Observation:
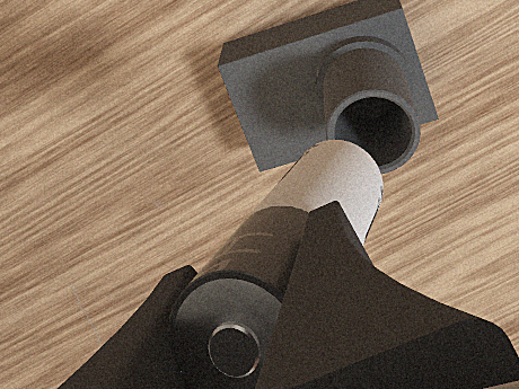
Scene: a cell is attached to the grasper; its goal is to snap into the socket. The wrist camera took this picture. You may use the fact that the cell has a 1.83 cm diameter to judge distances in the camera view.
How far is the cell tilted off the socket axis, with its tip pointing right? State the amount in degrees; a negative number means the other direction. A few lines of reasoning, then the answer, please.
Tip at [338, 184]
50 mm back along its center line: [270, 292]
If it were straight, that would be at [354, 380]
The difference has a component of 71.2 px left
At about 7.16 px/mm, that's 71.2 / 7.16 = 9.9 mm
Its back end leans asin(9.9 / 50) = 11° that way, so its tip points right
Final answer: 11

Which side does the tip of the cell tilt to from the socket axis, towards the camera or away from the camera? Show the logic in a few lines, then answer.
Tip at [338, 184]
50 mm back along its center line: [270, 292]
If it were straight, that would be at [354, 380]
The difference has a component of 80.8 px towards the camera
At about 6.04 px/mm, that's 80.8 / 6.04 = 13.4 mm
Its back end leans asin(13.4 / 50) = 16° that way, so its tip points away from the camera
Final answer: Away

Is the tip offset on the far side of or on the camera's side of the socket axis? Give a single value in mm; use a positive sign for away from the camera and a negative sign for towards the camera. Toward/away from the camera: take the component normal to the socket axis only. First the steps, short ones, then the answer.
Tip at [338, 184], socket at [373, 133]
Gap along the axis ≈ 40.2 mm
Pushed straight in, it lands at [331, 96]
Its miss has a component of 41.6 px towards the camera
Scale that way ≈ 3.6 px/mm
Offset = 41.6 / 3.6 = 11.6 mm
Final answer: -11.6
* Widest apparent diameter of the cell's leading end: 94 px
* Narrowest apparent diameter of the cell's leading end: 85 px
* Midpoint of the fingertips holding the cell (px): [277, 286]
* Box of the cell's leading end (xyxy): [294, 139, 383, 229]
